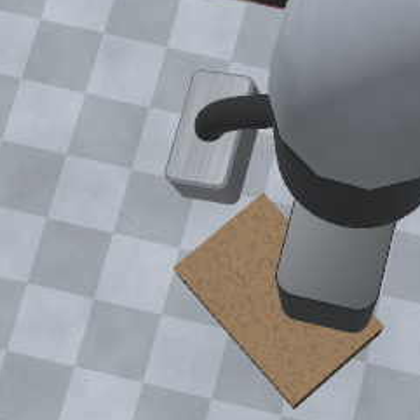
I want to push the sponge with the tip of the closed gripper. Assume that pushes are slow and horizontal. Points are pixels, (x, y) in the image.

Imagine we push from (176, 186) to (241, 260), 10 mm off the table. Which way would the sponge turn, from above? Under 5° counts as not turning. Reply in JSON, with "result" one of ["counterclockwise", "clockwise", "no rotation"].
{"result": "no rotation"}
